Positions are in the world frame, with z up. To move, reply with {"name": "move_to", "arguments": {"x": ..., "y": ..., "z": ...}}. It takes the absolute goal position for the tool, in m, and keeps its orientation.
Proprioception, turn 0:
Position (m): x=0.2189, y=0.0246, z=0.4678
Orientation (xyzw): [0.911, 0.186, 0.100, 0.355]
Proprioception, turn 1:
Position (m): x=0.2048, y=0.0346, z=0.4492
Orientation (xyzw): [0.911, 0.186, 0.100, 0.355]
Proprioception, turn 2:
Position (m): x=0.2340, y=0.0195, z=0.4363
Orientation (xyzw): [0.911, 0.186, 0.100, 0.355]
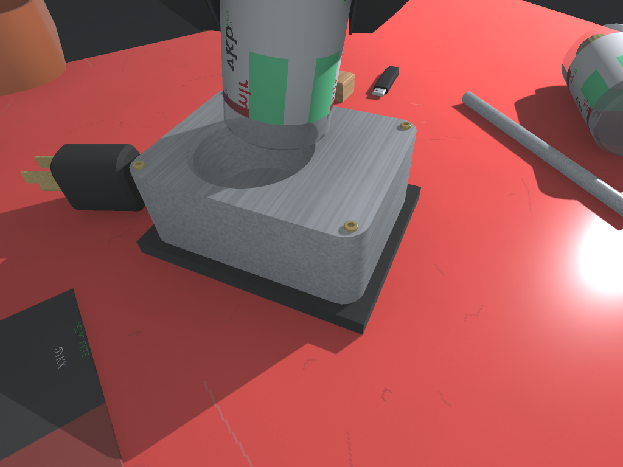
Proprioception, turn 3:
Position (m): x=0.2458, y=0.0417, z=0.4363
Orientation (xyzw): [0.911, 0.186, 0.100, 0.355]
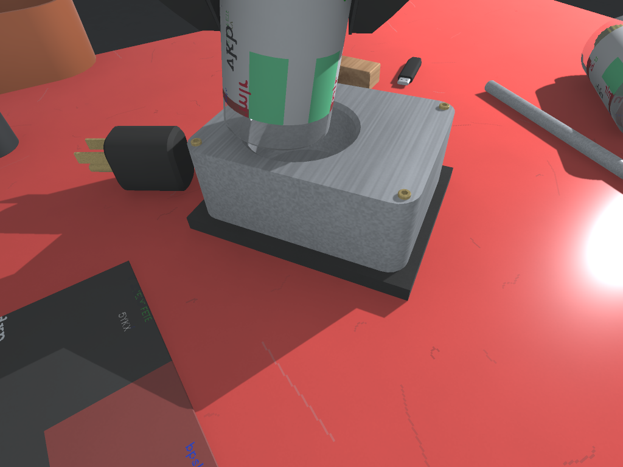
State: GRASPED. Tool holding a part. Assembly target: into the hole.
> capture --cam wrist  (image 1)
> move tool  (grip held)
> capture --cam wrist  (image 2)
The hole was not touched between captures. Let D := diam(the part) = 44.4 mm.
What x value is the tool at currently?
0.2458 m
